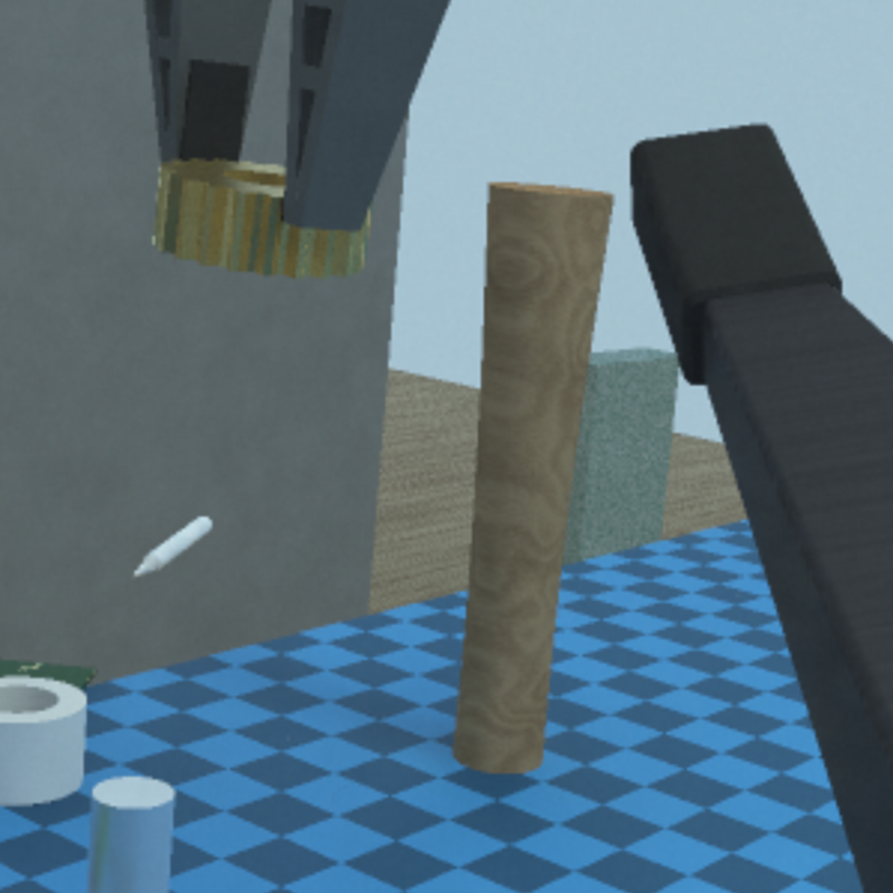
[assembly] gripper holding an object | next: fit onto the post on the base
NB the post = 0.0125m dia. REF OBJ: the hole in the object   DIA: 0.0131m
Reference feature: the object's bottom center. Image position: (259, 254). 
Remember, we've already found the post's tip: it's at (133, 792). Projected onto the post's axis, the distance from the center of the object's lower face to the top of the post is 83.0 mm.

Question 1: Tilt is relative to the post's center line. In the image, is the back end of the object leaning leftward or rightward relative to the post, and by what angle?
Rightward, 3°
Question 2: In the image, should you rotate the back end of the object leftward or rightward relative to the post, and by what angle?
Leftward, 3°
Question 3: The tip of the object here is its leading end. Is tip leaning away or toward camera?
away
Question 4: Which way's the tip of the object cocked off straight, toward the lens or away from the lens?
Away
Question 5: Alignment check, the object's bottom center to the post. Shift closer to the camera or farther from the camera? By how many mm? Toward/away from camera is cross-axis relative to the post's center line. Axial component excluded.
closer, 8 mm
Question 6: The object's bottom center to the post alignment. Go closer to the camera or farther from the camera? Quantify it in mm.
closer, 8 mm
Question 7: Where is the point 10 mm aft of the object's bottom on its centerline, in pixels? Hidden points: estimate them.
(266, 189)
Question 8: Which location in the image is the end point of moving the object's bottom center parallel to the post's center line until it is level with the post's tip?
(223, 775)
